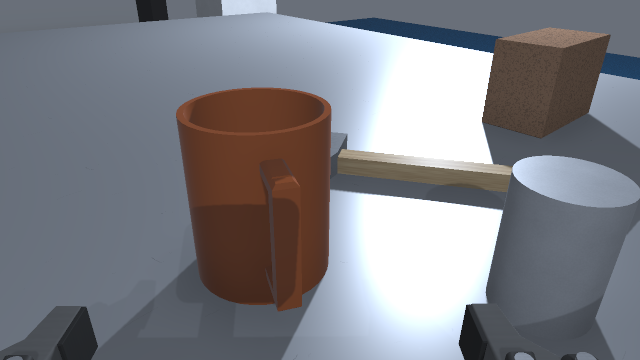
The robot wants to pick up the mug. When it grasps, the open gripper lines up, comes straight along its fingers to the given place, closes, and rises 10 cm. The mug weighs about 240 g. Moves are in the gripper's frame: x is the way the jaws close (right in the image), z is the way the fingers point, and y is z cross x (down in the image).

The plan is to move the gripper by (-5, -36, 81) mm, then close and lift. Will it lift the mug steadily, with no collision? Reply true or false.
false

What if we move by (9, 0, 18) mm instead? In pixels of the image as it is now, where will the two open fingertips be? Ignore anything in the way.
(145, 285) and (473, 283)

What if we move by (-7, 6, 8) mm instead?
(84, 321) and (429, 319)

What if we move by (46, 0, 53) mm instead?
(266, 227) and (536, 226)

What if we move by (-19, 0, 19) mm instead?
(59, 283) and (387, 282)

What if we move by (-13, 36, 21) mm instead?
(104, 355) and (396, 353)

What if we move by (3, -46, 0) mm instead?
(62, 188) and (500, 187)

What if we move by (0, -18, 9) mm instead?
(92, 257) and (461, 255)
